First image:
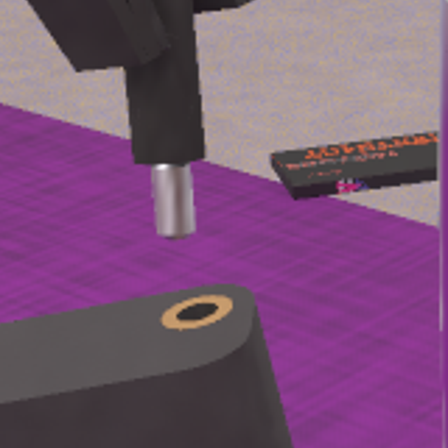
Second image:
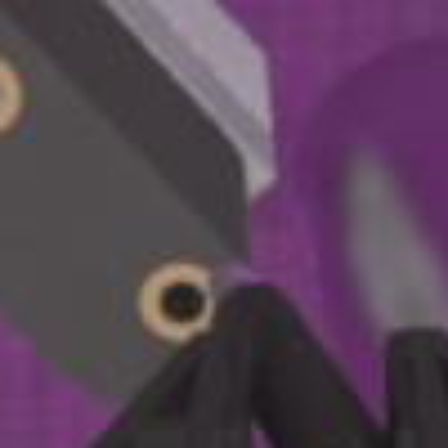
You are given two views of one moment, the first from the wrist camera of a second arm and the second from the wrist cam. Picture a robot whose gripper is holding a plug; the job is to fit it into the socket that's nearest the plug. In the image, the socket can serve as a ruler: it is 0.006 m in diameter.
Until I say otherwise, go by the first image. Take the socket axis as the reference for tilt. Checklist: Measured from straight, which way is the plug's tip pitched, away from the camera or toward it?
The tip is pitched 10° toward the camera.

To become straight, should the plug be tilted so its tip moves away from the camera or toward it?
It should be tilted so its tip moves away from the camera.

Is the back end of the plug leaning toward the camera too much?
No

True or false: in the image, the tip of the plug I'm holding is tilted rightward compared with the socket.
False

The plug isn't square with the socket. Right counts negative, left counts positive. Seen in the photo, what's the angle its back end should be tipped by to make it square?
10°

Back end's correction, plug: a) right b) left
b

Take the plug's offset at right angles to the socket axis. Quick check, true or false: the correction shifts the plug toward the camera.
True

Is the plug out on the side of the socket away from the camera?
Yes
